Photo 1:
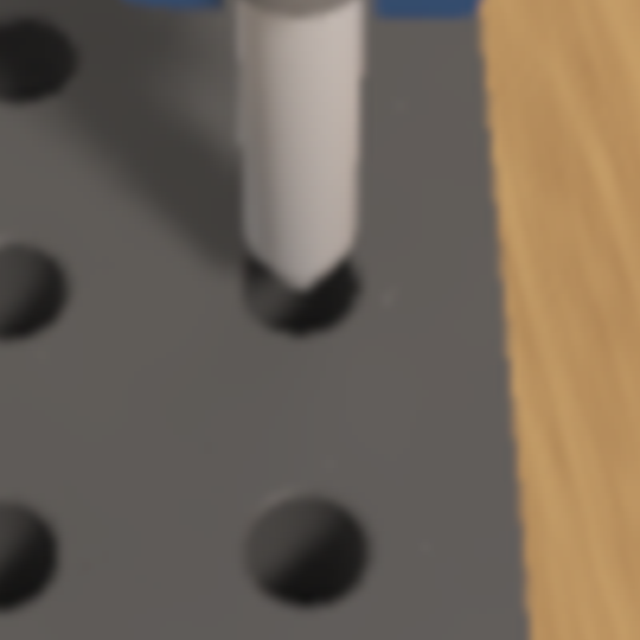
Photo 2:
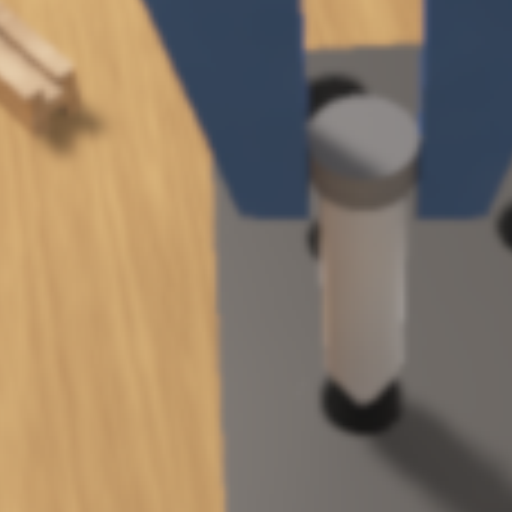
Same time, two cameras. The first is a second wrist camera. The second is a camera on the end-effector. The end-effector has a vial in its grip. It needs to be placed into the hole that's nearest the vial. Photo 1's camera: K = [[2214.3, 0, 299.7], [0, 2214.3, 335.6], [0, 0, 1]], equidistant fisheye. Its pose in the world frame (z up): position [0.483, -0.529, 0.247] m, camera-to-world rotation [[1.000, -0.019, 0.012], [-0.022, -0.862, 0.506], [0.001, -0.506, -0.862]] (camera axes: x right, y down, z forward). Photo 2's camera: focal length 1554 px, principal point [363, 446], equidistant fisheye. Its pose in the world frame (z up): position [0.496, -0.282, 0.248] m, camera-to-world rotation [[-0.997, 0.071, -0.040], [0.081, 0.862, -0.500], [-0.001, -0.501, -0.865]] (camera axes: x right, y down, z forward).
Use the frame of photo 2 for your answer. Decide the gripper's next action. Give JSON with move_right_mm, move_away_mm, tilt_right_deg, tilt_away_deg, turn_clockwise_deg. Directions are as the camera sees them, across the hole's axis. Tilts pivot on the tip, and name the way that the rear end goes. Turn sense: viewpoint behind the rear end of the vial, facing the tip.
{"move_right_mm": -0.1, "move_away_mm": 0.0, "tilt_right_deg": 0, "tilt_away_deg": 0, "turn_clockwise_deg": 0}
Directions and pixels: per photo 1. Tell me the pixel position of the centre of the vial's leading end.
[299, 277]
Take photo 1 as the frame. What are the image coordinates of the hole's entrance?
[300, 282]
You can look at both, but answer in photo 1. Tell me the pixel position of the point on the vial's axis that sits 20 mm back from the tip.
[299, 169]
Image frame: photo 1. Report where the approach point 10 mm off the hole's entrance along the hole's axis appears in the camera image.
[300, 230]
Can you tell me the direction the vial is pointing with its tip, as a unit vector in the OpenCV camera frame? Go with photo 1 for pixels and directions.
[0.00, 0.50, 0.86]
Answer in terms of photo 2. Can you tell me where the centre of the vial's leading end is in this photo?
[363, 394]
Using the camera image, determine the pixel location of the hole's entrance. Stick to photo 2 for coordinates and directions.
[362, 398]
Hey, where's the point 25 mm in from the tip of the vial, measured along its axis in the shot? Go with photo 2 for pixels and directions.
[363, 297]
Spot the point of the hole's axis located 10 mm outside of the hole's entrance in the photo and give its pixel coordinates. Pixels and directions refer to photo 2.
[362, 362]
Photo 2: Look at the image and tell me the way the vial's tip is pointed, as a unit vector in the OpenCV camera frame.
[0.00, 0.50, 0.86]
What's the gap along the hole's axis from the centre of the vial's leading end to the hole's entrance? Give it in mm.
1 mm
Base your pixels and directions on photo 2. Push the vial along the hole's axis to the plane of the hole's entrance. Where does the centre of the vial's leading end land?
[363, 398]
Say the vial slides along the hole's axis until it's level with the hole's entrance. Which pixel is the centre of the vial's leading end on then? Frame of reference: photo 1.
[299, 282]
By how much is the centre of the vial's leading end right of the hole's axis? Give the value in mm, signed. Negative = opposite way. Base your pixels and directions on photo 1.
0
